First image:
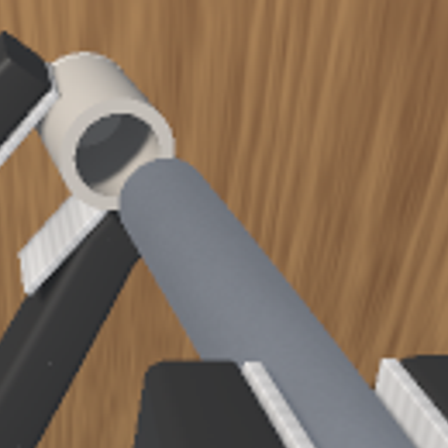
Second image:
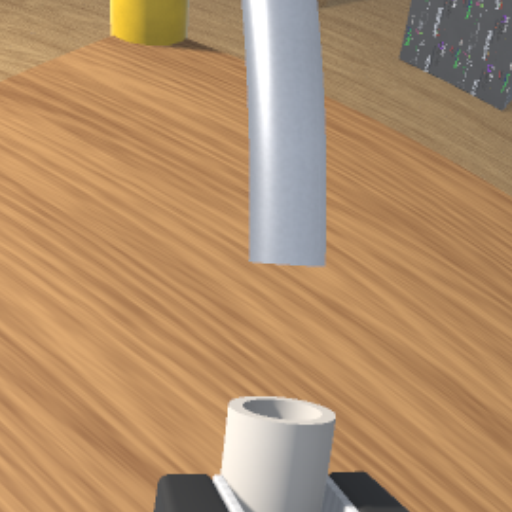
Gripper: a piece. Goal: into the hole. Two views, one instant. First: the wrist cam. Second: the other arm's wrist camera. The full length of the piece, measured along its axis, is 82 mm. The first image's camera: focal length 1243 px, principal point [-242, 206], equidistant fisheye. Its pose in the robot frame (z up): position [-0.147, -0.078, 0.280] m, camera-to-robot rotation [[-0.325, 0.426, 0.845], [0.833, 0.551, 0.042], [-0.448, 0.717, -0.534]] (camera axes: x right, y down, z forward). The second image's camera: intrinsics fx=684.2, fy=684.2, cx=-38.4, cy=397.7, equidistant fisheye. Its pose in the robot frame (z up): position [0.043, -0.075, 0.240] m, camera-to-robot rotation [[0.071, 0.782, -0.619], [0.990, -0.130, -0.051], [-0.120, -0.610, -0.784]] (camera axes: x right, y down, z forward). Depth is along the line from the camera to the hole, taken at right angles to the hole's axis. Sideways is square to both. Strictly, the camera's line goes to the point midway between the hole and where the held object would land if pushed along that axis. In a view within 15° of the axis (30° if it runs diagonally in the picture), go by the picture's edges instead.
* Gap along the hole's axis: 23 mm
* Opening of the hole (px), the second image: [282, 409]

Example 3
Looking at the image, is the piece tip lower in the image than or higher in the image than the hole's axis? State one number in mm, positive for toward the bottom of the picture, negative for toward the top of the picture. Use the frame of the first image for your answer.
-2

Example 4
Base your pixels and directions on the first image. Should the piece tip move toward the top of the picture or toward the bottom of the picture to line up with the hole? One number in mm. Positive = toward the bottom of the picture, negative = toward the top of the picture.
2
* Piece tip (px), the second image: [287, 263]
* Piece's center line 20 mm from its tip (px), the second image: [287, 138]
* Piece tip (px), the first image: [163, 201]
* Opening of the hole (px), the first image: [117, 155]
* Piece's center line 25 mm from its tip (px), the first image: [217, 279]
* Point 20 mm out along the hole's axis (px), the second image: [293, 284]

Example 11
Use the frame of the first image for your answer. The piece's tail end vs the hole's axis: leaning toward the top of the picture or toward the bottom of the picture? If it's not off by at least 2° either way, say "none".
none

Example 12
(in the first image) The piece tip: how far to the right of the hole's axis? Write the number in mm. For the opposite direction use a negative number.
1
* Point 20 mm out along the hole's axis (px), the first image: [151, 205]
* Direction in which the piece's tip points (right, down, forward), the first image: [0.04, -0.36, 0.93]
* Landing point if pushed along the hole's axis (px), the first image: [122, 144]
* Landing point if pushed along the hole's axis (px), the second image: [275, 406]
